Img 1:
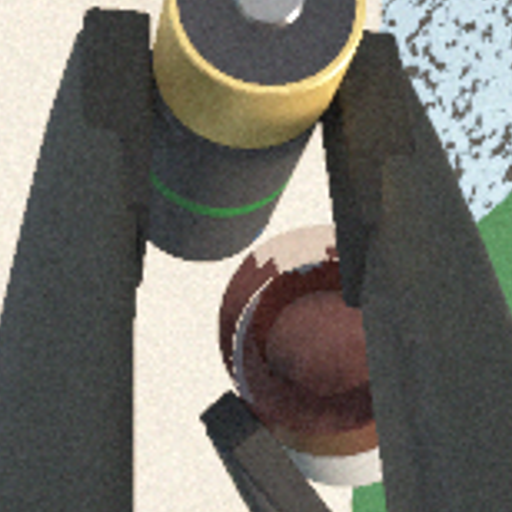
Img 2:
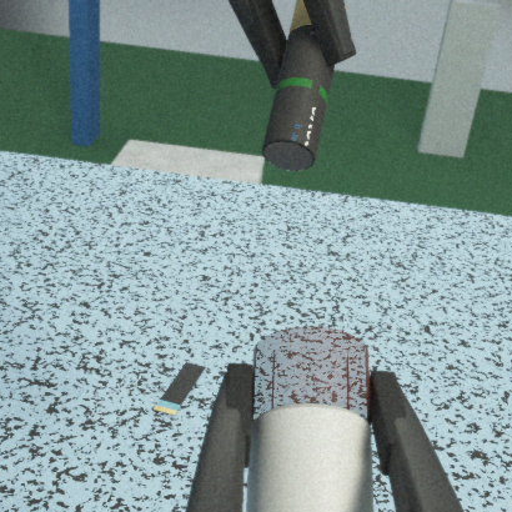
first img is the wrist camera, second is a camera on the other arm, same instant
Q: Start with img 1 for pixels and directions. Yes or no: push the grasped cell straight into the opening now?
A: No. Swing the grasped cell's tail end 12° to the left, pivoting on its tip. Shift the grasped cell 7.5 mm to the right. Then slide it straight in.
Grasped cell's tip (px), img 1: (199, 188)
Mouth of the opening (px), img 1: (322, 326)
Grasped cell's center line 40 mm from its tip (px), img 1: (250, 46)
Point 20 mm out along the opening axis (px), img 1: (310, 286)
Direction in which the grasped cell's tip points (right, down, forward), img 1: [-0.03, 0.40, 0.92]
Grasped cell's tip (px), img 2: (288, 156)
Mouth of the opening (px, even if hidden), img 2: (310, 353)
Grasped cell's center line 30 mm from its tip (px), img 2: (308, 63)
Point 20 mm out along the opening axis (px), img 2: (311, 275)
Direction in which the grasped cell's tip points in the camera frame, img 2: [-0.20, 0.92, -0.33]
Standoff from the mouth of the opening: 59.4 mm
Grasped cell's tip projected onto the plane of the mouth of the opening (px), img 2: (282, 361)
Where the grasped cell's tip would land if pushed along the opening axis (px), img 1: (259, 328)
